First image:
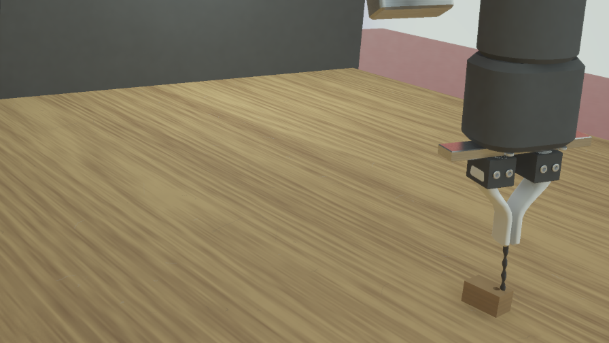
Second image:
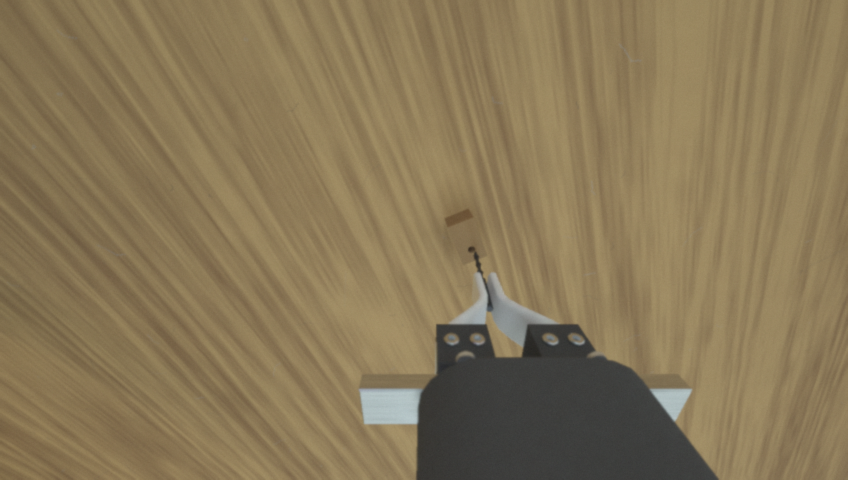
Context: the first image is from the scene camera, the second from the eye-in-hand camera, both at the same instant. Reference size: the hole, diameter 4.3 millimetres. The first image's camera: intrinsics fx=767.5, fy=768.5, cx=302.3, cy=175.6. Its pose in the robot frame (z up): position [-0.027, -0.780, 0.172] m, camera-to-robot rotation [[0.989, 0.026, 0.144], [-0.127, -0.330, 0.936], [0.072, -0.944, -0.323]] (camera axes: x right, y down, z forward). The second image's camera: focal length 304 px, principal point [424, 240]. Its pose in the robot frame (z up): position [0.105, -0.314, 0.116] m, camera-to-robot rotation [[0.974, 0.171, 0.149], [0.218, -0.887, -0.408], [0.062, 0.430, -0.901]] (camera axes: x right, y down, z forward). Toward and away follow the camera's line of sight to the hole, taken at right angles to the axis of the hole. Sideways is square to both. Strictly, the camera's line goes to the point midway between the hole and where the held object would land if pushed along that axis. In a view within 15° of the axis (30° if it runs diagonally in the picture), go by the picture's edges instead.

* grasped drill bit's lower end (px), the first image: [502, 289]
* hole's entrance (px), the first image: [496, 288]
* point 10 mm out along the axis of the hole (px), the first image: [498, 273]
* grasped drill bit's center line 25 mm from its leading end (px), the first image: [505, 252]
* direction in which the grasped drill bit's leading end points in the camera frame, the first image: [0.02, 0.93, 0.35]
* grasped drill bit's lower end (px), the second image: [476, 253]
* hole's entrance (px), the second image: [471, 249]
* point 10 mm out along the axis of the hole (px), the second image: [475, 258]
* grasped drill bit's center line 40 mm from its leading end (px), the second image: [486, 295]
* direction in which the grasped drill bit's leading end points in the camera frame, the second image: [0.04, -0.43, 0.90]
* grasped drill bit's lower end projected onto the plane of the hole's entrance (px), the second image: [475, 253]
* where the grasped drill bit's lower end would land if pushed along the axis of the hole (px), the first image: [502, 290]
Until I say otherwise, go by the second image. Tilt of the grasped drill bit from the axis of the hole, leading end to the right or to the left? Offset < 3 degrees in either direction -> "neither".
right
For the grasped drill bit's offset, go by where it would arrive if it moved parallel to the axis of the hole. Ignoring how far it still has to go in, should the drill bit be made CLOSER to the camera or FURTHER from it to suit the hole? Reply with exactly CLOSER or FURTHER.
CLOSER
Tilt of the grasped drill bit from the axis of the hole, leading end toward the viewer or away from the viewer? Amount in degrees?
away, 2.6 degrees
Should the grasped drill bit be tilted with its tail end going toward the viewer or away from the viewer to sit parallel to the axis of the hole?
away
